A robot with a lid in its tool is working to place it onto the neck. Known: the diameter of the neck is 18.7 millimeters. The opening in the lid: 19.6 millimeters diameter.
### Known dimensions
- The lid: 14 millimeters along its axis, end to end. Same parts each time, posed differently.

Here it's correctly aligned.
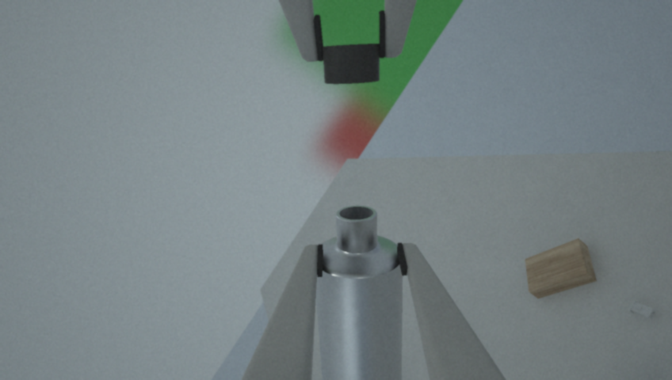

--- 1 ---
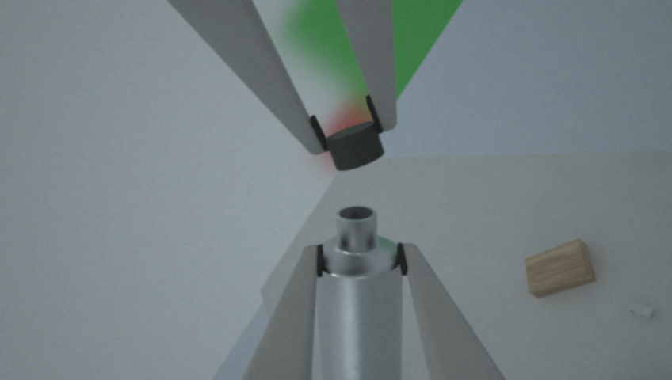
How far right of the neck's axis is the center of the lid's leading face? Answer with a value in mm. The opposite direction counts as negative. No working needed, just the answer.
2.5

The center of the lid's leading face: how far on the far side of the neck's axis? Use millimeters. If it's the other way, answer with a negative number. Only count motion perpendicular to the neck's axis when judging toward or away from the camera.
0.6

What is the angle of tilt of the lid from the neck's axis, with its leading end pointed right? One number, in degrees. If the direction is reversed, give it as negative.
17.7

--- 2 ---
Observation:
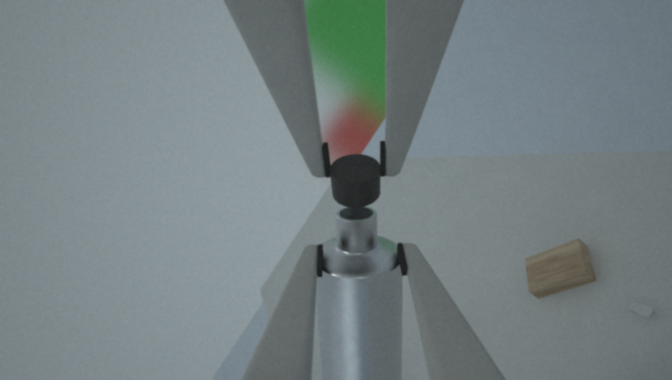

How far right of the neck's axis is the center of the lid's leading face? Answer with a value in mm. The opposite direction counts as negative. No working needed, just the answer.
0.3

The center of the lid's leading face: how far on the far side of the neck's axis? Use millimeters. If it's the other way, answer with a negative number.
5.7

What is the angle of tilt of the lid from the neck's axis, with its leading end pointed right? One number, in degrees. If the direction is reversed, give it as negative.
1.2
